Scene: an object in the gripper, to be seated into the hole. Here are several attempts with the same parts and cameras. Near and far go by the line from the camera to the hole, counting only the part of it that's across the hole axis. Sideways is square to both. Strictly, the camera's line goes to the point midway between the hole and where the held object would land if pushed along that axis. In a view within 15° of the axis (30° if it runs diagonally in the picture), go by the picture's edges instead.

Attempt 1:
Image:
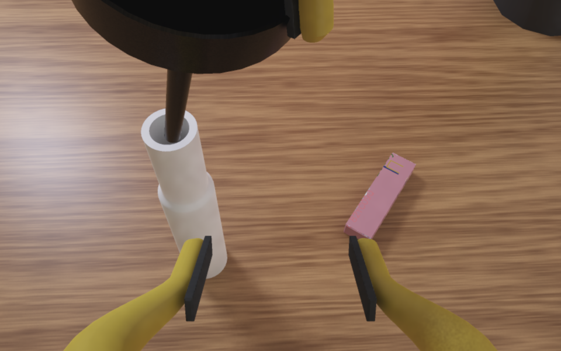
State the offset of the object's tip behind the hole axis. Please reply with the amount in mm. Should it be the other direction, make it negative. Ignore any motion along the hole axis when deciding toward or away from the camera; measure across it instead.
-8

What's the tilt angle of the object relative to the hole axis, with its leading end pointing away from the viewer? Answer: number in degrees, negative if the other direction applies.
+17
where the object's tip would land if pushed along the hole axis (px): (175, 146)
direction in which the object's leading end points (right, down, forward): [-0.25, 0.33, 0.91]
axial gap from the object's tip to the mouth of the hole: 6 mm

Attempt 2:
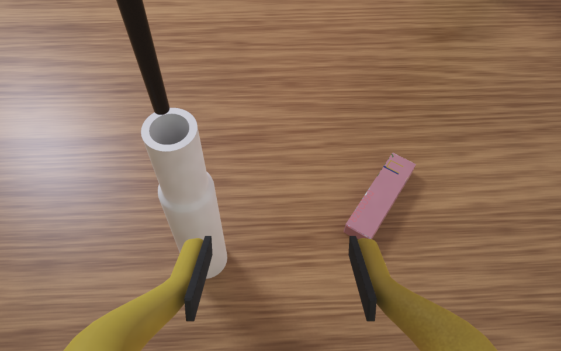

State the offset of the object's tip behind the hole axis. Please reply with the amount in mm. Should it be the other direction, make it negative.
0

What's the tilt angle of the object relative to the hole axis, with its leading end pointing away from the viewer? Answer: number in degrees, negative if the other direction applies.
0
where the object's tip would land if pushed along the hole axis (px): (167, 130)
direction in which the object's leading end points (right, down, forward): [-0.01, 0.54, 0.84]
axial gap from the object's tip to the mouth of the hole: 11 mm

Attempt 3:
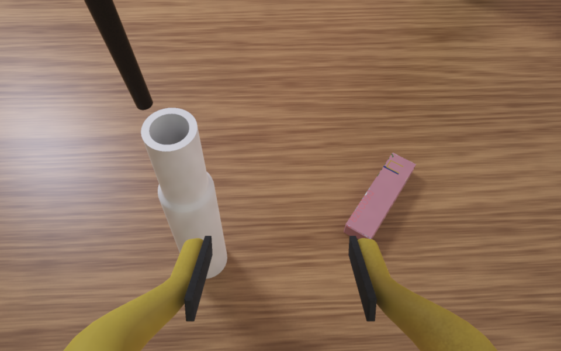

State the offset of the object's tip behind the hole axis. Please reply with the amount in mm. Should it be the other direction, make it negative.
-4
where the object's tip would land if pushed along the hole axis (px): (156, 140)
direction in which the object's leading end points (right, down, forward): [0.05, 0.53, 0.85]
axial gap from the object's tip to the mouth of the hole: 19 mm

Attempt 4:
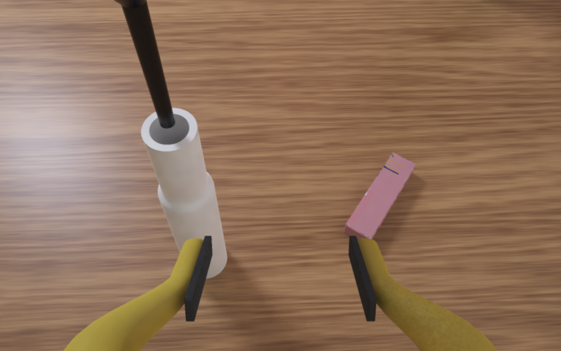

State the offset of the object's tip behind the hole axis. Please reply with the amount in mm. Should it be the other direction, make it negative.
0

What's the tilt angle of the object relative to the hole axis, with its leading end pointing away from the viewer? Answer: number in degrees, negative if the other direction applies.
0
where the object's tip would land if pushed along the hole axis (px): (169, 128)
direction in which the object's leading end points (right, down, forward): [-0.02, 0.55, 0.84]
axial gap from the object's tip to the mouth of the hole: 3 mm

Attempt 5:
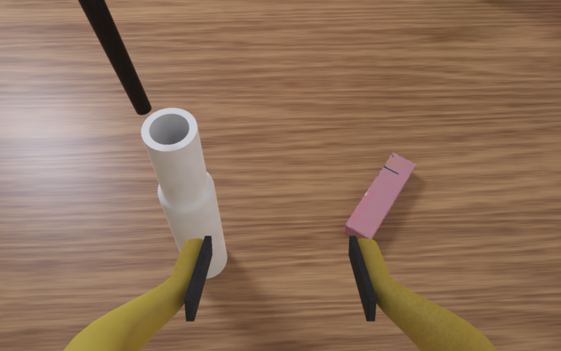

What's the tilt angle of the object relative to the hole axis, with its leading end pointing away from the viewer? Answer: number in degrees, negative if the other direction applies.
-8
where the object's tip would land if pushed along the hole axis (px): (150, 130)
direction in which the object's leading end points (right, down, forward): [0.13, 0.63, 0.77]
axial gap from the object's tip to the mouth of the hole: 11 mm

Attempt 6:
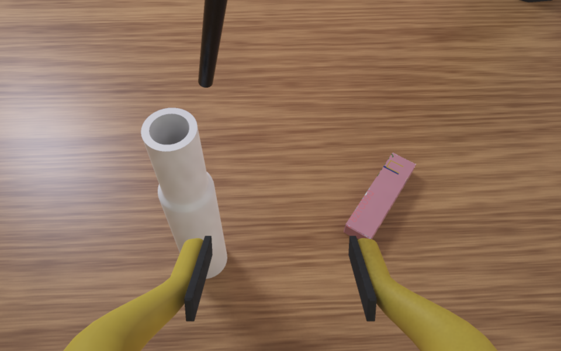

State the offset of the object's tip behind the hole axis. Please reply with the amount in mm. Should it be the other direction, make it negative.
+12

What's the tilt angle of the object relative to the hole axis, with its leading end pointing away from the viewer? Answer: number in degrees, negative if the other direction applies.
+11
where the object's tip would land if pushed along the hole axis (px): (207, 96)
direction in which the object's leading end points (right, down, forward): [-0.22, 0.40, 0.89]
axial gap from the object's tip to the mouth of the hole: 8 mm

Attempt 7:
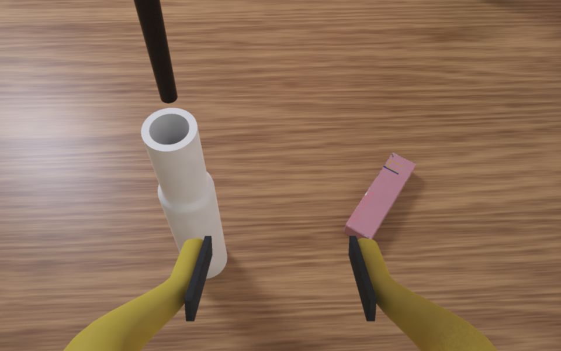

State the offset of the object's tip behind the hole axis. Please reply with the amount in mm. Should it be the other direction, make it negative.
-5

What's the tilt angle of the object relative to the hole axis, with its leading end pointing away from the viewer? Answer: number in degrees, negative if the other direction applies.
+1
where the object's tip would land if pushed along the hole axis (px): (179, 138)
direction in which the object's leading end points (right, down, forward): [-0.04, 0.53, 0.85]
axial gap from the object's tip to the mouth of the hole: 21 mm

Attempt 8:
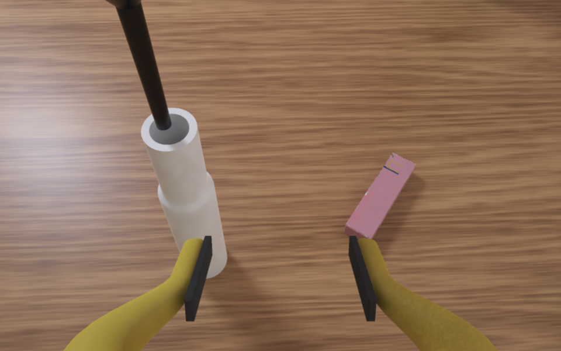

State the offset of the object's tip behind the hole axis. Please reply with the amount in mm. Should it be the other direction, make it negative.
-1

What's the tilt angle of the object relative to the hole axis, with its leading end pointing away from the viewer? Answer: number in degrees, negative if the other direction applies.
0
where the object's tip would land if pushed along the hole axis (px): (166, 132)
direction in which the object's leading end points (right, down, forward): [-0.02, 0.55, 0.84]
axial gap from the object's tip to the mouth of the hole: 4 mm
